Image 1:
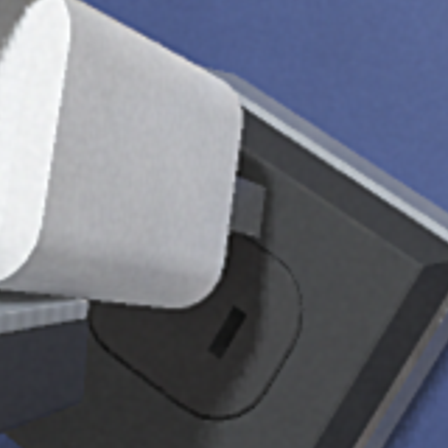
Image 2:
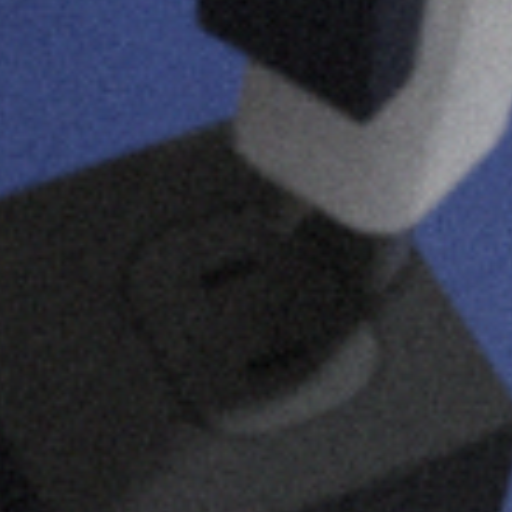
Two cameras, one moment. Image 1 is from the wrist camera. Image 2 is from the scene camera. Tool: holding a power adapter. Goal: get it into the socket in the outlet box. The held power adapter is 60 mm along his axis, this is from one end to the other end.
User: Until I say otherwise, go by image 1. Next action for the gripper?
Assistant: Swing the power adapter's rear end 8 deg down in the image and 2 deg away from the camera, pivoting on its tip. Twist it 28 deg clockwise, as seen from its rear end. Shift the power adapter 12 mm down in the image and 5 mm away from the camera. Then push it straight in.
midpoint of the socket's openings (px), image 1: (189, 305)
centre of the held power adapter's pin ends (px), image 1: (213, 207)
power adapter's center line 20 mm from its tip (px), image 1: (141, 185)
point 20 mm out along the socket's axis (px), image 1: (111, 320)
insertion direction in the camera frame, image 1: [0.27, 0.02, 0.96]
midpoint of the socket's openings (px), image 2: (251, 316)
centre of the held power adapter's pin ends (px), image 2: (338, 249)
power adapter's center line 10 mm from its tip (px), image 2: (354, 189)
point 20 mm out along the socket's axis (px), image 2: (260, 208)
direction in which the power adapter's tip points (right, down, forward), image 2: [-0.12, 0.67, 0.73]
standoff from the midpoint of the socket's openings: 1 mm
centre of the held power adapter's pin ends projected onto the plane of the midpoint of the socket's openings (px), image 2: (338, 253)
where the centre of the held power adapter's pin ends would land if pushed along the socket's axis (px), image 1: (215, 207)
